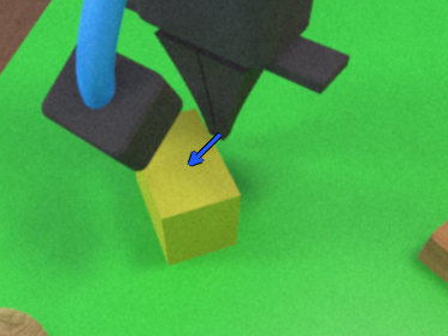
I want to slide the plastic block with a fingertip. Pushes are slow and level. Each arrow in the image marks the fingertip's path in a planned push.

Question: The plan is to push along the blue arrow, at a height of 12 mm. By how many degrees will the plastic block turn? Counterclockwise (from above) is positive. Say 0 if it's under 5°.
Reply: 14
